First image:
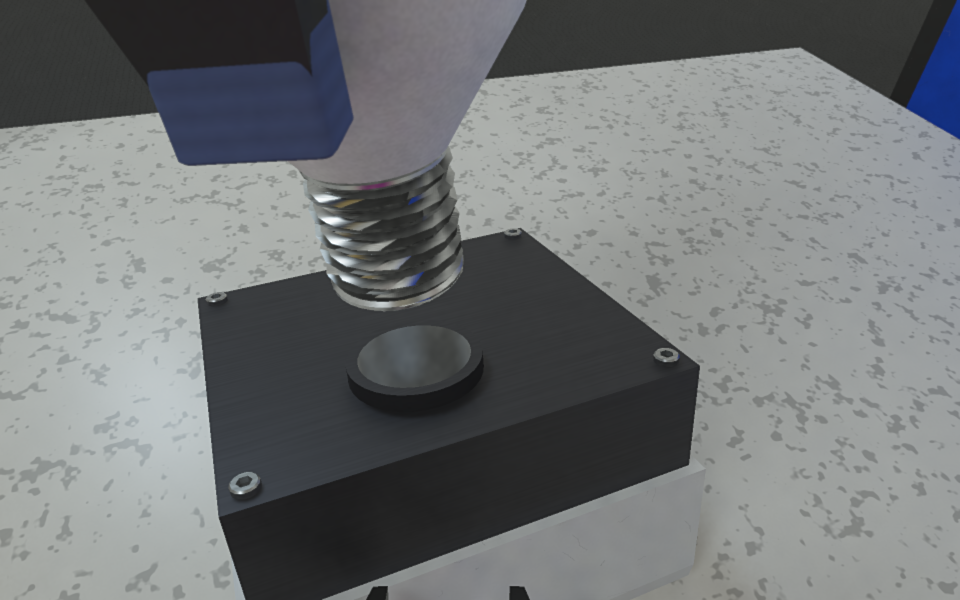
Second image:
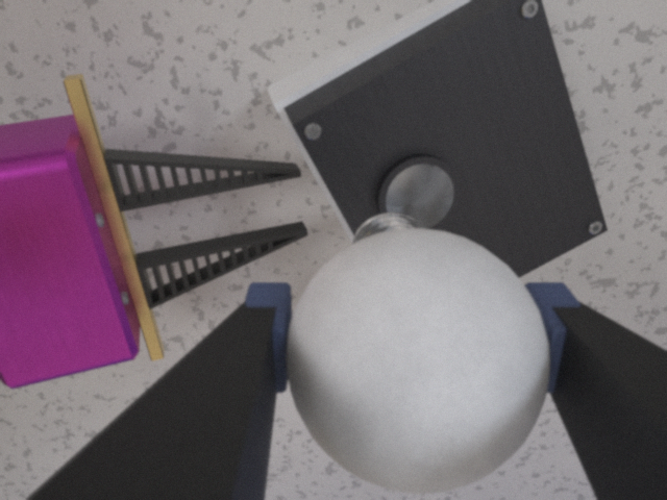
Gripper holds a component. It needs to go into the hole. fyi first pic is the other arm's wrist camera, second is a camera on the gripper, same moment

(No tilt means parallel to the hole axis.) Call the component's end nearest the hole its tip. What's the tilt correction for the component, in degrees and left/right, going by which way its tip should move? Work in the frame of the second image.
10° left
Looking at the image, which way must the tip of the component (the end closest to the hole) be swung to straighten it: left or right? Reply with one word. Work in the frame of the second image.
left
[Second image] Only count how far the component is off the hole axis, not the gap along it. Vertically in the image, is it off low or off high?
Low
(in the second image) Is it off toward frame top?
No
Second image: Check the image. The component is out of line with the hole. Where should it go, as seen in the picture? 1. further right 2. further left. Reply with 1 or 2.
1
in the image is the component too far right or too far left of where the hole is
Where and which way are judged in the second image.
too far left
